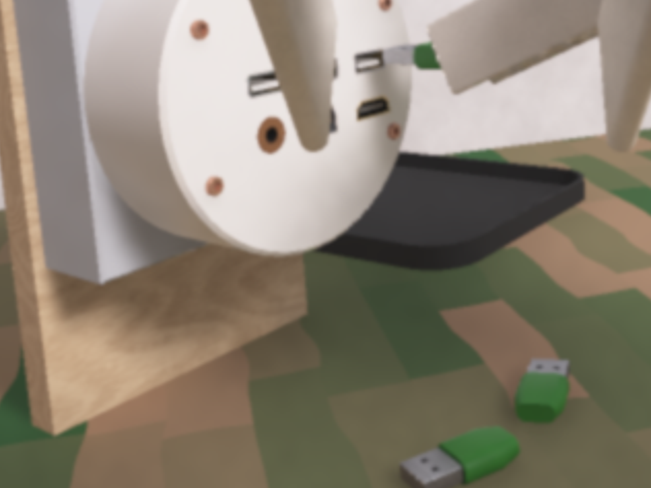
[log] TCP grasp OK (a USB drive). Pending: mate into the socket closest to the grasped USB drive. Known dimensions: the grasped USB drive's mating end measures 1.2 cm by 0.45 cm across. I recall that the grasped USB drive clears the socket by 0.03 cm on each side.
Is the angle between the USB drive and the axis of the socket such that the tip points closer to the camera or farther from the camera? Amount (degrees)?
closer, 2.7 degrees
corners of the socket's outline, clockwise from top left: (355, 55), (382, 50), (384, 66), (356, 72)
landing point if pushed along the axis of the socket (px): (374, 52)

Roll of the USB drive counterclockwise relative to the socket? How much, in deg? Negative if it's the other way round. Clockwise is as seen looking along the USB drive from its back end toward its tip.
0.0

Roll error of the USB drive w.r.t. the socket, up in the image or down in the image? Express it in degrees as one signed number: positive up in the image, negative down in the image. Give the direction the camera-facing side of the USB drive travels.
0.0

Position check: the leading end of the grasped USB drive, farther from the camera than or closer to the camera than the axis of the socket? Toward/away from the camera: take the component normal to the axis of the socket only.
farther
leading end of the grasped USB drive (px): (395, 53)

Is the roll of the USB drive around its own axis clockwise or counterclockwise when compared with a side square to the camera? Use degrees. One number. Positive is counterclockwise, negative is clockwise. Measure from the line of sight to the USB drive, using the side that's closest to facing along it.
9.2
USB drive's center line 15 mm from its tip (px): (435, 54)

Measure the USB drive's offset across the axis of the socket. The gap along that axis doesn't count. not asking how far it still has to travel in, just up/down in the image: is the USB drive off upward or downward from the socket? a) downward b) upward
b
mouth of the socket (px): (369, 61)
